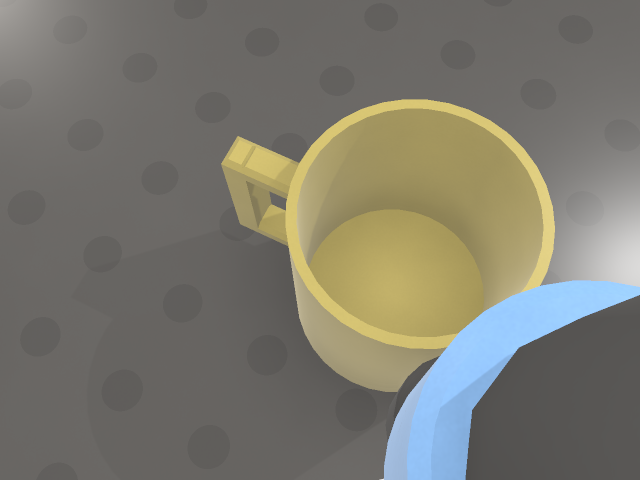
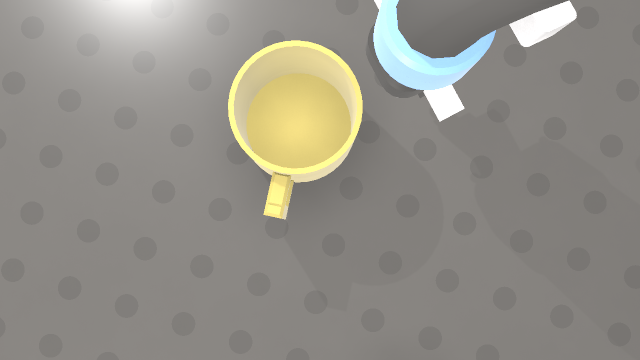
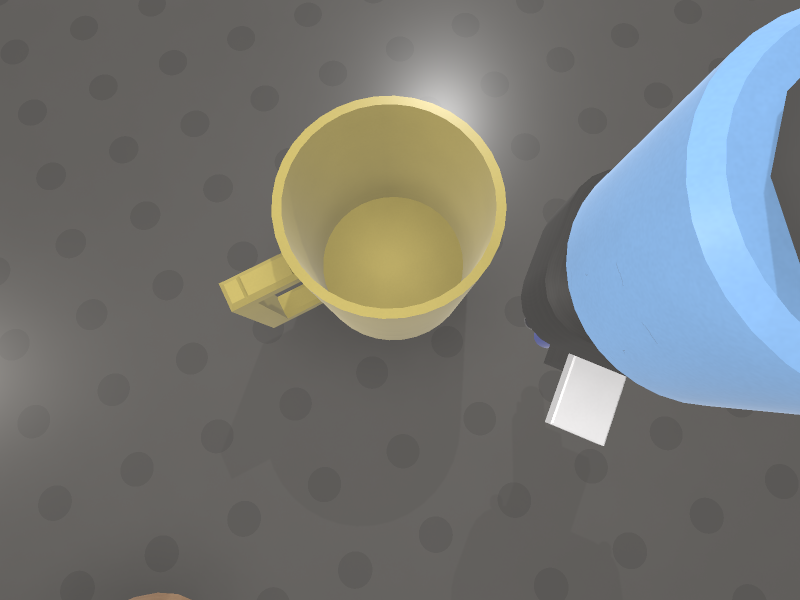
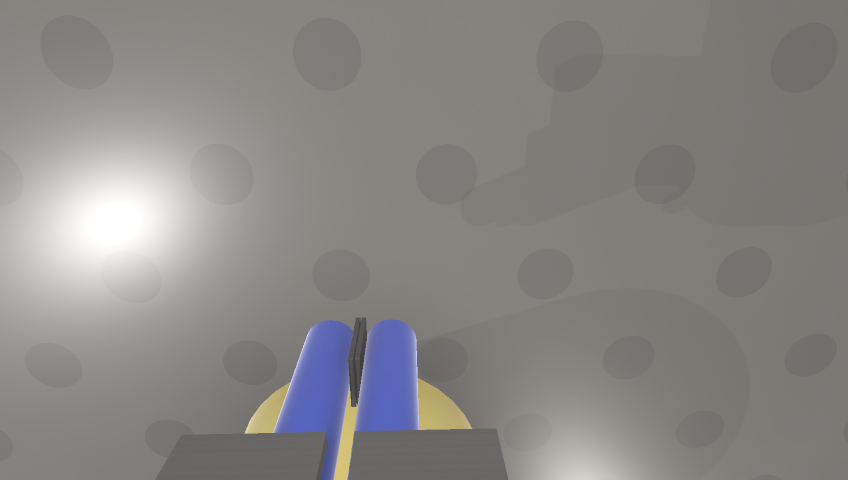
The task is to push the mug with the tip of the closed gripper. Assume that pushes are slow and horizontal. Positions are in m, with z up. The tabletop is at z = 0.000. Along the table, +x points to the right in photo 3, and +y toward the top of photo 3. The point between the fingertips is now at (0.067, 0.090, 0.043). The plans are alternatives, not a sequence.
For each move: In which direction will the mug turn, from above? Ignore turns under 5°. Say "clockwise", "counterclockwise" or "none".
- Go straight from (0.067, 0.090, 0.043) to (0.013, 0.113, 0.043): none
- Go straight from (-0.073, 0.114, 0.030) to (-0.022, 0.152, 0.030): clockwise
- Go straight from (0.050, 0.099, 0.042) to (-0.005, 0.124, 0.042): none
